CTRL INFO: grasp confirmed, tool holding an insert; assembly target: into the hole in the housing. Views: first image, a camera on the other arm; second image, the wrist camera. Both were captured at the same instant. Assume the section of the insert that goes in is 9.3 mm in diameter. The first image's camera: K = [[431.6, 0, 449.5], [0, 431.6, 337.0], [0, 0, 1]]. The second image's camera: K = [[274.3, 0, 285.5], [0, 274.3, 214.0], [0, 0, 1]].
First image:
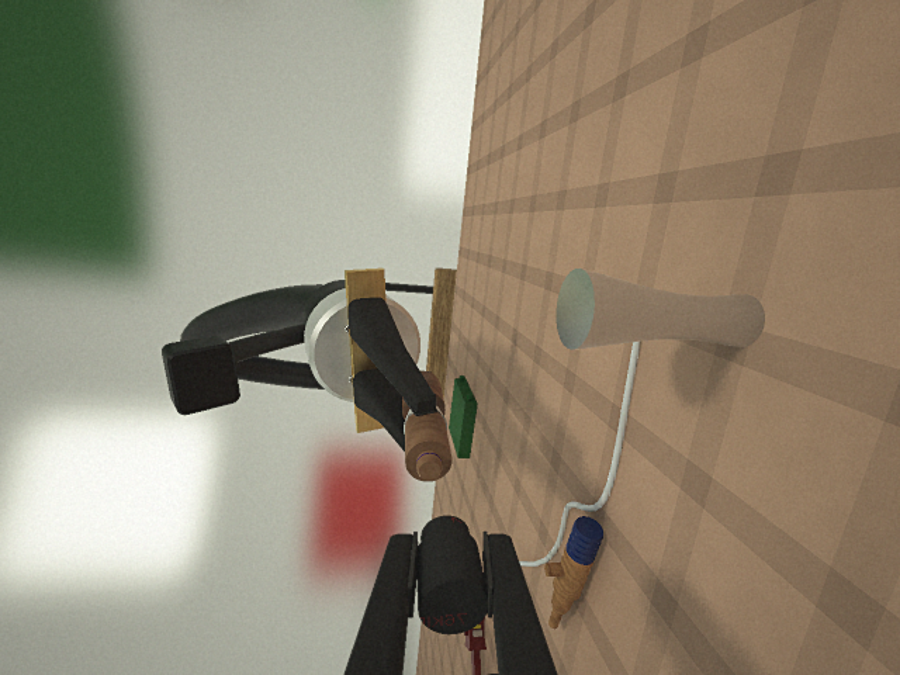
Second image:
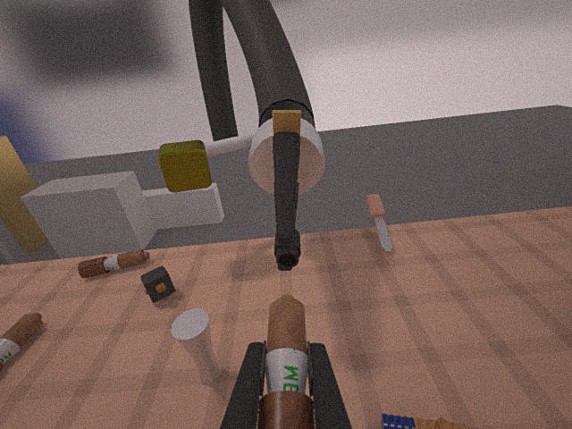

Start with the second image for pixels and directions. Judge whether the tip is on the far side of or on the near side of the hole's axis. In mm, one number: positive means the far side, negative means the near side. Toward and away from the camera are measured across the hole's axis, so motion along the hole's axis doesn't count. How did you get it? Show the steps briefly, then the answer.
The second image: tip at [287, 299], hole at [287, 260]
The first image: tip at [429, 470], hole at [445, 534]
Let g be the gap along the axis, d the offset away from the second image's camera, and s the offset to the right in the second image
s ≈ -0.1 mm
In the second image it looks 19.8 mm out along the axis: 0.68 g + 0.73 d = 19.8
In the first image it looks -2.6 mm across the axis (right is positive): 1.0 d - 0.1 s = -2.6
Solving: g = 31.9 mm, d = -2.6 mm
So: -2.6
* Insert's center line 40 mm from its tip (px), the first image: [424, 418]
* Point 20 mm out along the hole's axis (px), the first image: [439, 491]
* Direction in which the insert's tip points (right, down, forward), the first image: [0.10, 0.30, -0.95]
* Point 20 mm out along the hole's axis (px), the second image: [287, 285]
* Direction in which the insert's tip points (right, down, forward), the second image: [0.01, -0.55, 0.83]
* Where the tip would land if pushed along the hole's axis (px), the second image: [287, 257]
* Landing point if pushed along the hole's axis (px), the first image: [435, 535]
